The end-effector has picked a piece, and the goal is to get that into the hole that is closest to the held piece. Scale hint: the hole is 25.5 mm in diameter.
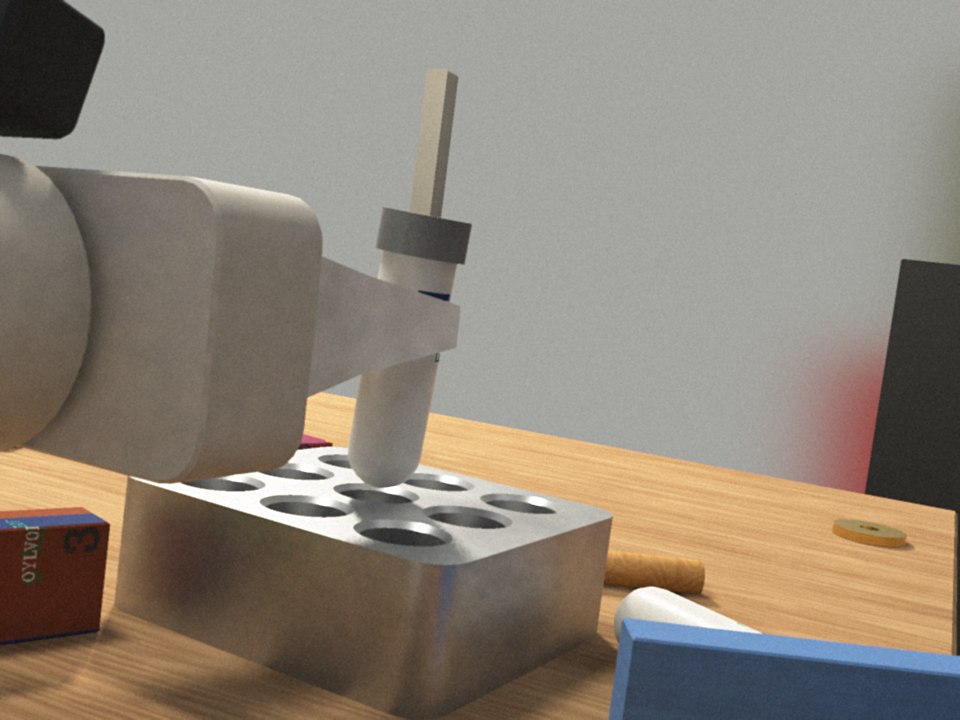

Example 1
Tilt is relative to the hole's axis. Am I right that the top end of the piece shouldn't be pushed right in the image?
Yes
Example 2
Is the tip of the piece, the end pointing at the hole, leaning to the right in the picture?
No
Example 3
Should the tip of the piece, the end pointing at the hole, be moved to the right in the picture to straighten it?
Yes
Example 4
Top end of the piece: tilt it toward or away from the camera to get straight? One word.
away
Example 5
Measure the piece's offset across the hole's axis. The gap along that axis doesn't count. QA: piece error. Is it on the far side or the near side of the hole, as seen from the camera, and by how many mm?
Near side, 3.0 mm
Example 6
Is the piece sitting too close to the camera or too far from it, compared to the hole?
Too close
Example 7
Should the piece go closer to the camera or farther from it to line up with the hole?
Farther
